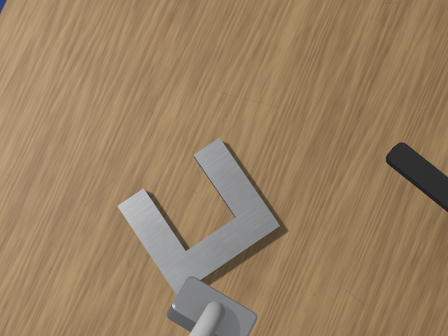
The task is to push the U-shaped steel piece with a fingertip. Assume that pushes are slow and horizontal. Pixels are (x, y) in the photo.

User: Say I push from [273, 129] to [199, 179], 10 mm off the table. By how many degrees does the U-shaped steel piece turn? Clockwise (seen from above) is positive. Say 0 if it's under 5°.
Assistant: -22
